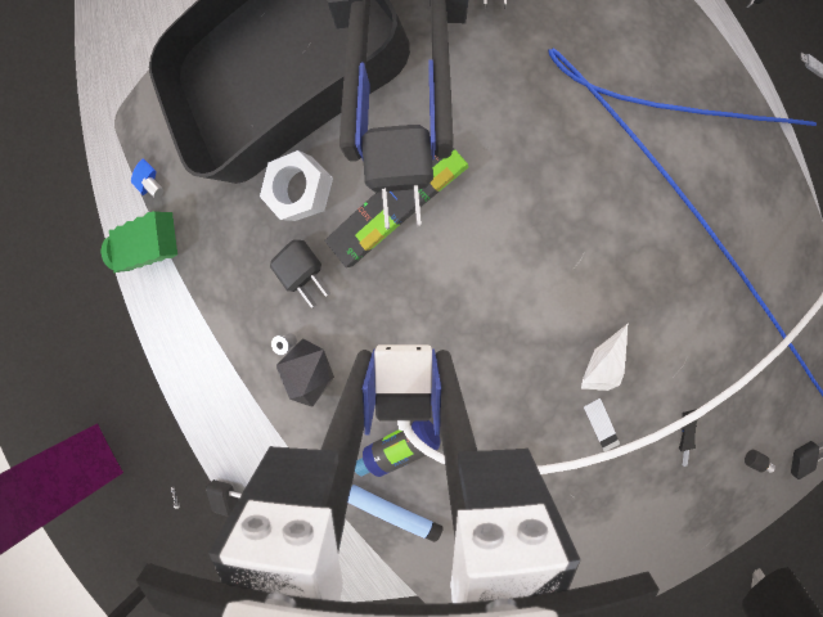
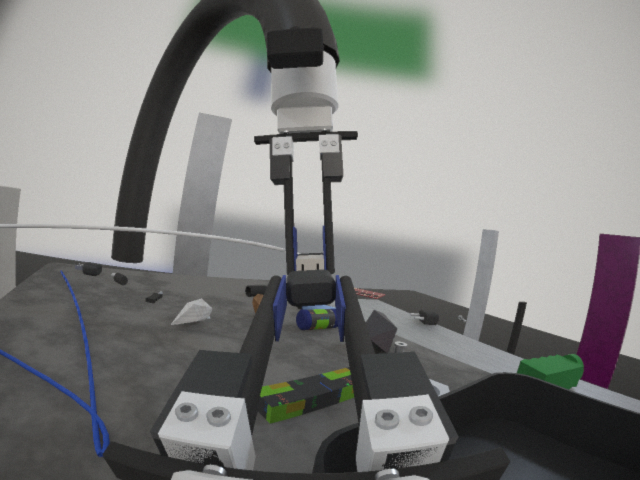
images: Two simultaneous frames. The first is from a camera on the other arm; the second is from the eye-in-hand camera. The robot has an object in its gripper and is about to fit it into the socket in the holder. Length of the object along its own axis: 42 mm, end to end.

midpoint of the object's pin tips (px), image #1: (403, 227)
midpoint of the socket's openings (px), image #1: (403, 348)
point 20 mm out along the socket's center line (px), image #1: (403, 300)
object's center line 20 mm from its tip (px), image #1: (399, 179)
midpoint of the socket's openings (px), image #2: (310, 267)
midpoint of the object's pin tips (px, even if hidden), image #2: (307, 276)
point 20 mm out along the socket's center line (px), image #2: (309, 273)
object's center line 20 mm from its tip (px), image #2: (309, 283)
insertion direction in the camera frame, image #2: [0.00, -0.12, 0.99]
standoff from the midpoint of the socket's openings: 4.98 cm
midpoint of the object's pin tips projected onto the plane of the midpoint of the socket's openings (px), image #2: (309, 262)
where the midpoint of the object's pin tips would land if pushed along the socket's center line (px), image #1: (403, 350)
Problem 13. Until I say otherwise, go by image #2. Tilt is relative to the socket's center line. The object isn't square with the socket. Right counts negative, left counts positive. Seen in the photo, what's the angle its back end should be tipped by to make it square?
5°
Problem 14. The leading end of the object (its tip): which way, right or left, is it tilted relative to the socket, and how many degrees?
Left, 5°
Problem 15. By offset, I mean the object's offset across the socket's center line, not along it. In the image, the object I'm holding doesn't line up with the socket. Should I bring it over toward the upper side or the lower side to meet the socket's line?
lower
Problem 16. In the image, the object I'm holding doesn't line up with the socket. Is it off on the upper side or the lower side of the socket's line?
upper
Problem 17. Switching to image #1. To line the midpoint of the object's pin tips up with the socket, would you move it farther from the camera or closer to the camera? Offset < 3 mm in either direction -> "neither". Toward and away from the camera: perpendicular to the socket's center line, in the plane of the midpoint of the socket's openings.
farther
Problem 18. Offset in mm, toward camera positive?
4.3 mm
